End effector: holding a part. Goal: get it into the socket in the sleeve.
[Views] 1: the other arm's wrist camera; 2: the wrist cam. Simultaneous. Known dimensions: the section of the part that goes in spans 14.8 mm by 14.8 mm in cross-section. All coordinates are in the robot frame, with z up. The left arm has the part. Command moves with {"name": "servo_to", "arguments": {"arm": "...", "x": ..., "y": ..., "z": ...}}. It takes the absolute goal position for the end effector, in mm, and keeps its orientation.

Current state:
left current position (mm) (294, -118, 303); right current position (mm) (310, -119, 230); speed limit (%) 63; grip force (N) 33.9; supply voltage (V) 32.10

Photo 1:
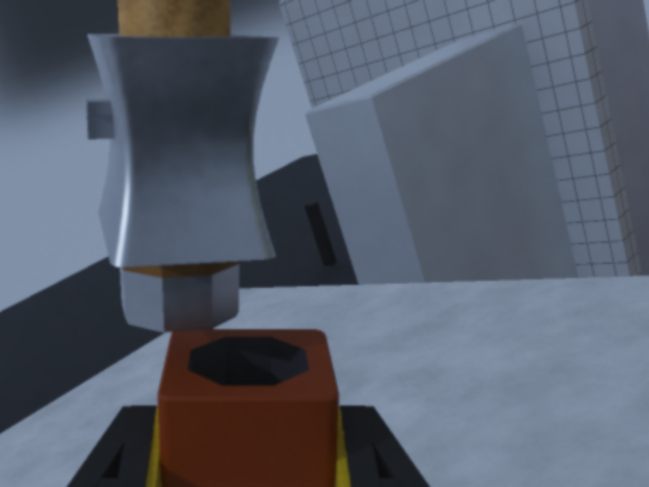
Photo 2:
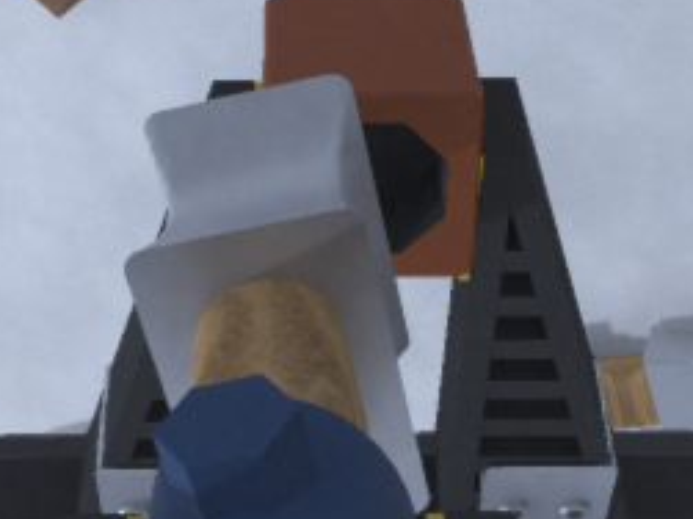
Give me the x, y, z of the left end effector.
(294, -118, 303)
